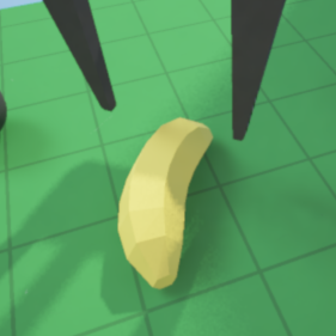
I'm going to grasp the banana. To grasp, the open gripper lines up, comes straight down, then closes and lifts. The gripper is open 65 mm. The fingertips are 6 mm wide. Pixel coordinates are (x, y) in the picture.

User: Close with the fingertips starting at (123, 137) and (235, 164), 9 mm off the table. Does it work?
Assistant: Yes
